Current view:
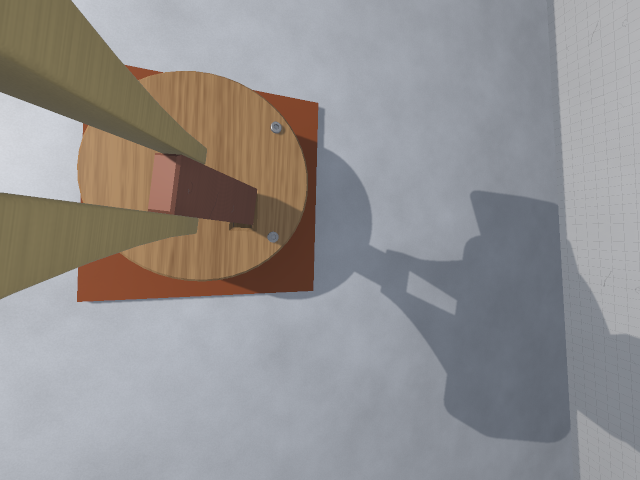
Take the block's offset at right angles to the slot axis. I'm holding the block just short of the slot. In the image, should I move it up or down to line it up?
down

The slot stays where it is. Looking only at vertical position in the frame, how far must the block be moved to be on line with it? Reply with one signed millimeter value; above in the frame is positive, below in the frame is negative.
-1.3 mm

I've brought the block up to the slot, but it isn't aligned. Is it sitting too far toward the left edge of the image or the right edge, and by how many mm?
The right edge, 1.6 mm

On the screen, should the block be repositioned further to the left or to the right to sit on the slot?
It should be repositioned further to the left.

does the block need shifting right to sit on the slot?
no

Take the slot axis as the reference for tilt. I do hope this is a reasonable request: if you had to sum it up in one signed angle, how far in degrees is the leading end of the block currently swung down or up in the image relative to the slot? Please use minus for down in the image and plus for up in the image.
-1.7°

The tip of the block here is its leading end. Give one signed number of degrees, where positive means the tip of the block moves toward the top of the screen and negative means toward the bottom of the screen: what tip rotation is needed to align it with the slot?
1.7

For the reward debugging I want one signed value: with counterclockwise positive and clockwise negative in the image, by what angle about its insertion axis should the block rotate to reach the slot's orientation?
5.5°

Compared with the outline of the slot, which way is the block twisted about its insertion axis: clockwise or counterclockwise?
It's twisted clockwise.

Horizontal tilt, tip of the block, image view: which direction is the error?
Right

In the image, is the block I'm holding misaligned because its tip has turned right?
Yes
